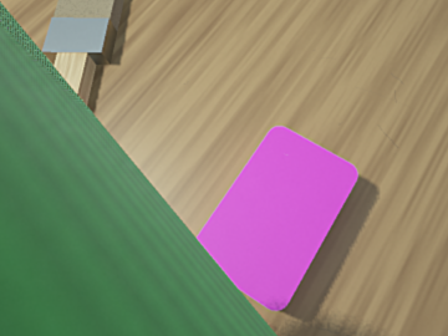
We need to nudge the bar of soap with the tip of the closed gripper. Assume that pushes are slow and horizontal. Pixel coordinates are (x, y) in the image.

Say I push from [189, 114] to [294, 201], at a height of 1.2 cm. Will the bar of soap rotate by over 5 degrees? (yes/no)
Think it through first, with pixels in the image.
In the image, it goes mostly right.
The center of mass is at [277, 214].
The push's line passes above the center of mass.
Pushing right, above the center of mass, turns it clockwise.
Answer: yes
